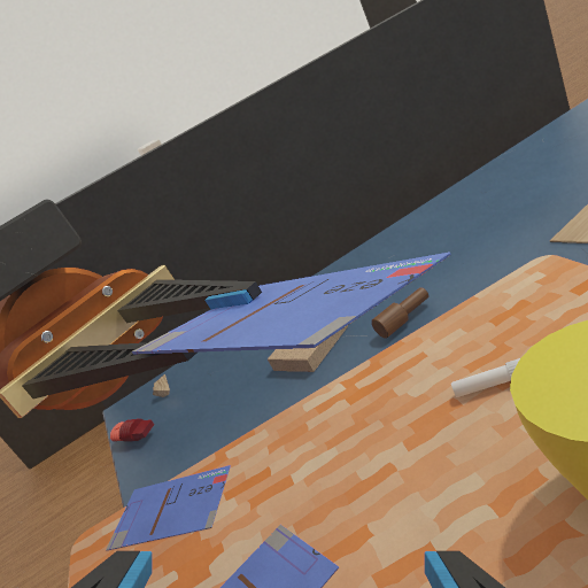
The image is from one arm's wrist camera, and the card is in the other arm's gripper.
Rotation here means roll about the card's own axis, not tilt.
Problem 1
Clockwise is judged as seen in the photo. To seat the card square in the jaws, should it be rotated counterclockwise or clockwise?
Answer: counterclockwise
